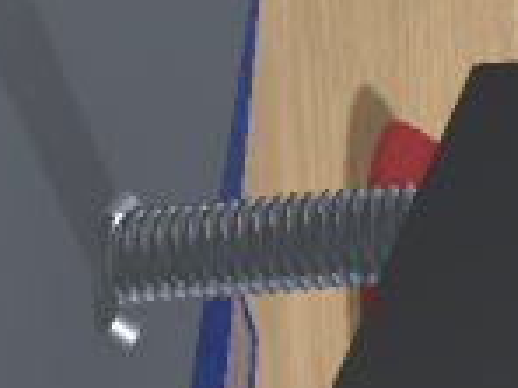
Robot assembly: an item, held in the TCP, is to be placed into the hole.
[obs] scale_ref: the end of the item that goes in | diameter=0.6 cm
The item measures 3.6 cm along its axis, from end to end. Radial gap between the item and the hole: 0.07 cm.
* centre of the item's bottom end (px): (122, 257)
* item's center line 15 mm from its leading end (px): (355, 236)

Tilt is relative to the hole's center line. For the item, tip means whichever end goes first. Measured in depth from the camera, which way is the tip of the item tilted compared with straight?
Away from the camera

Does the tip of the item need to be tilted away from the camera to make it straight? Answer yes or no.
no
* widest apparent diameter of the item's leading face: 97 px
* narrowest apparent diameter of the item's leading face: 40 px
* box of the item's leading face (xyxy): [101, 209, 141, 306]
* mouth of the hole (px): (122, 271)

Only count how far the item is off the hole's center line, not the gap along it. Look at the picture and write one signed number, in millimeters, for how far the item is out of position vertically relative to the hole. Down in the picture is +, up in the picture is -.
-0.8 mm

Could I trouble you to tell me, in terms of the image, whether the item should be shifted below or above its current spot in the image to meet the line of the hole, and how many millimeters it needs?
Below, 0.8 mm

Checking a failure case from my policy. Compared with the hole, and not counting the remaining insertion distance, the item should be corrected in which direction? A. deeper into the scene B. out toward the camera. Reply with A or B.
A

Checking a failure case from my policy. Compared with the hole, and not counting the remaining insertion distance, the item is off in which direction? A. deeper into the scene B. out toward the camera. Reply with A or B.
B

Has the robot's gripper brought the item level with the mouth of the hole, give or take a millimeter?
yes
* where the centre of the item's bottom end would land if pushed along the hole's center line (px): (117, 258)
